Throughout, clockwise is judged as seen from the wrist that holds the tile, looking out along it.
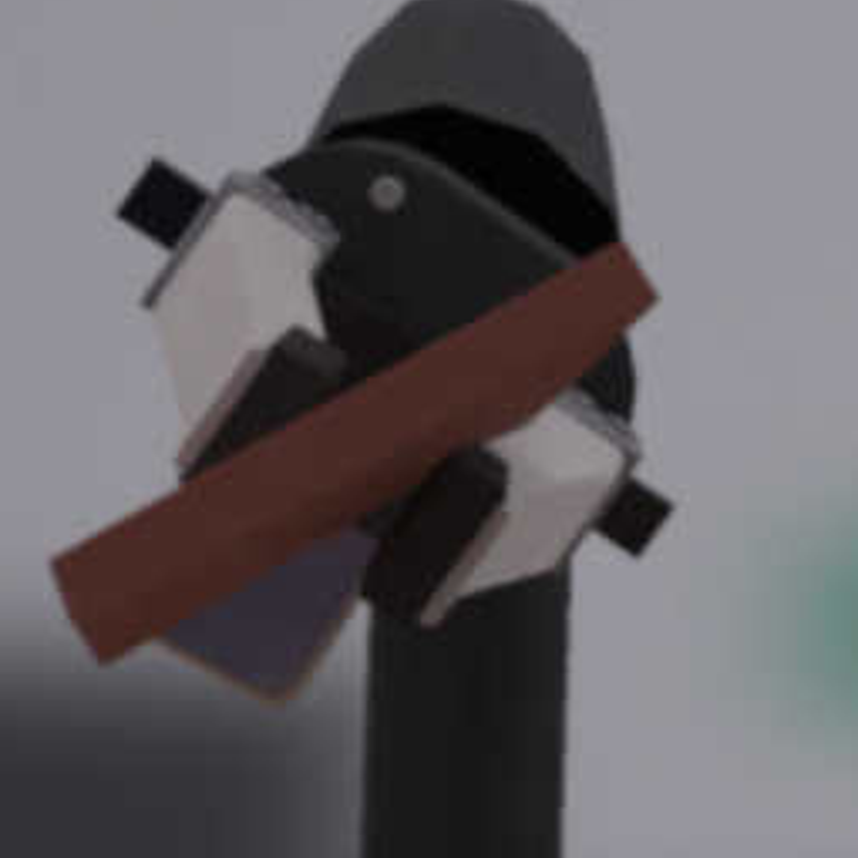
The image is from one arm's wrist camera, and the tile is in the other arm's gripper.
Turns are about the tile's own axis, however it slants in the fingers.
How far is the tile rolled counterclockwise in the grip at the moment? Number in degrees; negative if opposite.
25

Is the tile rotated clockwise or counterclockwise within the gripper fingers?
Counterclockwise
